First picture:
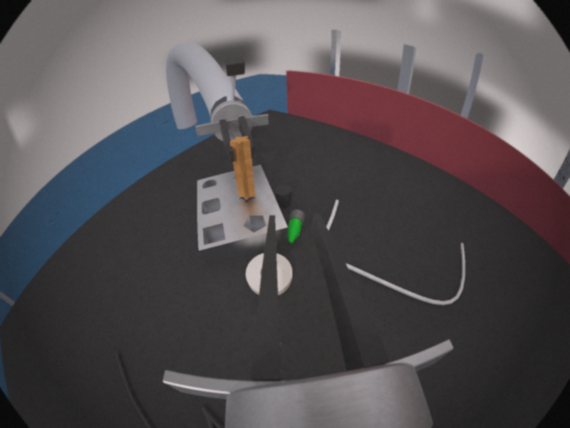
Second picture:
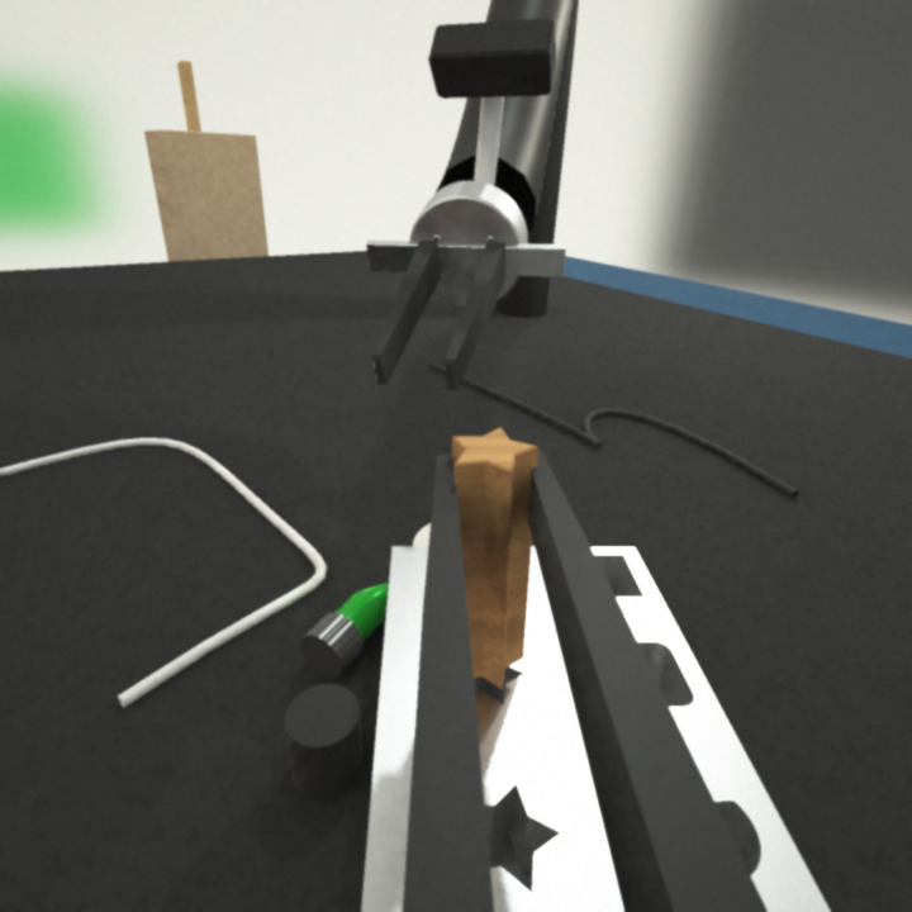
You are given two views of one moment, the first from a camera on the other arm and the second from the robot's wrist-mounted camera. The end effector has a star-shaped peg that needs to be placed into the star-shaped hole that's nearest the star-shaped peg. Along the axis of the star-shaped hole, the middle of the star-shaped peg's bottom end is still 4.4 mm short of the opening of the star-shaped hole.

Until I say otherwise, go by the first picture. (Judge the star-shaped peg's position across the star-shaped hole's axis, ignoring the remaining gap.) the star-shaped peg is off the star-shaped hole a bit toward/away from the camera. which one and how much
toward, 1.6 mm

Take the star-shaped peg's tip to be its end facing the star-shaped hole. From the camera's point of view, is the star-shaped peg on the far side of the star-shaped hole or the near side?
The near side

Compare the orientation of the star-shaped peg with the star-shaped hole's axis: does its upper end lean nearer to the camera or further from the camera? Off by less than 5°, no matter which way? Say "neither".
neither

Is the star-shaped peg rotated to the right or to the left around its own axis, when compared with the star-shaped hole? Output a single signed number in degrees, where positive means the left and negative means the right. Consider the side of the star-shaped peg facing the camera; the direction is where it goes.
0

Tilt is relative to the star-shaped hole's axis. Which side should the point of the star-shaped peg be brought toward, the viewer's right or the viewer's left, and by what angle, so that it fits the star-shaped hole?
The viewer's right, 3°

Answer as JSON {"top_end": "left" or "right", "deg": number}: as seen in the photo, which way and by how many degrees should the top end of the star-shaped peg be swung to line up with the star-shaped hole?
{"top_end": "left", "deg": 3}
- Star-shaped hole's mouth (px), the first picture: (247, 196)
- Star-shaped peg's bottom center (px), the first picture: (247, 194)
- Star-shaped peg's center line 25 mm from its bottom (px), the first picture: (245, 180)
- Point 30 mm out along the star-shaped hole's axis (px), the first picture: (244, 179)
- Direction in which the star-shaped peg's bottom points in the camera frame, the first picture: [0.00, 0.72, 0.69]
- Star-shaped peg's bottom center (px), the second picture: (487, 660)
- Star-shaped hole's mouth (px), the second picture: (487, 673)
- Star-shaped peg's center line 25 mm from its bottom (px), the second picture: (488, 607)
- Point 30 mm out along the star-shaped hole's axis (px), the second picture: (493, 607)
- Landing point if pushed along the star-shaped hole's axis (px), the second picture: (486, 670)
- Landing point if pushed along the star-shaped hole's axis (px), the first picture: (247, 197)
